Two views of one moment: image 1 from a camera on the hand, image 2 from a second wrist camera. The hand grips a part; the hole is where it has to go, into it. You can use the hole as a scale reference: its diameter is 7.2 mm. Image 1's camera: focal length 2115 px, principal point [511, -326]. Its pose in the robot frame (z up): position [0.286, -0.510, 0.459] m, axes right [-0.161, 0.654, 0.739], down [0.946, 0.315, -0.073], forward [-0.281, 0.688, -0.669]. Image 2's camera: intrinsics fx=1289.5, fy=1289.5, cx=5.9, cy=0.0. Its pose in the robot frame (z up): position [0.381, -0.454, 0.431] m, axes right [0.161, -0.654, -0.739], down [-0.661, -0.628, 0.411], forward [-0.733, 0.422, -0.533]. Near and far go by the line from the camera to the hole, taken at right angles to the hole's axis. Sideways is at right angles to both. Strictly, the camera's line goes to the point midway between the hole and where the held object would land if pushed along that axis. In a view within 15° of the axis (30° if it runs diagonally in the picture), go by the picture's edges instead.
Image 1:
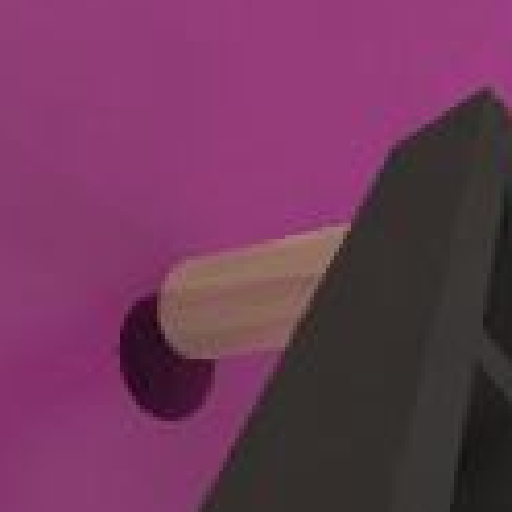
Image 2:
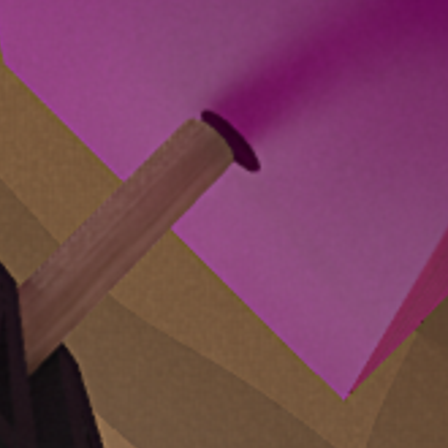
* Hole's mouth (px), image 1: [167, 356]
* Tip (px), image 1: [198, 309]
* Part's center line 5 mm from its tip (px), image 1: [250, 298]
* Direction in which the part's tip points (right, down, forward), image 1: [-0.70, 0.32, 0.65]
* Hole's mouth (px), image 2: [230, 141]
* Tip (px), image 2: [208, 142]
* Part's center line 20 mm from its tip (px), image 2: [59, 295]
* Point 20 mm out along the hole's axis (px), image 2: [63, 292]
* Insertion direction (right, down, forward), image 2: [0.75, -0.61, 0.25]
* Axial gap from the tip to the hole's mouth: 0.6 mm
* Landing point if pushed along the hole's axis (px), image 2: [213, 138]
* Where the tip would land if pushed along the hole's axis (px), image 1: [191, 311]
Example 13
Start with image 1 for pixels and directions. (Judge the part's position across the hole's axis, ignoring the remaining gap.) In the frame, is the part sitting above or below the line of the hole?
Above
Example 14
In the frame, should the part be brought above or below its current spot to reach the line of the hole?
Below
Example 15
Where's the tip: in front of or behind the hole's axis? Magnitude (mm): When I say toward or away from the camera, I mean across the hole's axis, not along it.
Behind, 2.8 mm
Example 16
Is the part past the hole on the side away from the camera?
Yes
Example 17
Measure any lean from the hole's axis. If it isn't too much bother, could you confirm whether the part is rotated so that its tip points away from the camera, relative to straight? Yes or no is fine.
Yes
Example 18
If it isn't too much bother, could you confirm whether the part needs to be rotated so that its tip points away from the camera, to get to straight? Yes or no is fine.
No
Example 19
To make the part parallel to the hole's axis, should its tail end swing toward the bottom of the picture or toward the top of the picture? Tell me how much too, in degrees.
Up, 4.7 deg
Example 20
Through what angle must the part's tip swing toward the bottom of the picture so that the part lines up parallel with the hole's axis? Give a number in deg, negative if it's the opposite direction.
4.7
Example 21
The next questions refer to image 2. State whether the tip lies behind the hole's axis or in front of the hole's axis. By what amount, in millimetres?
Behind, 3.2 mm
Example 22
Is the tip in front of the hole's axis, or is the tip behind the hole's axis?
Behind
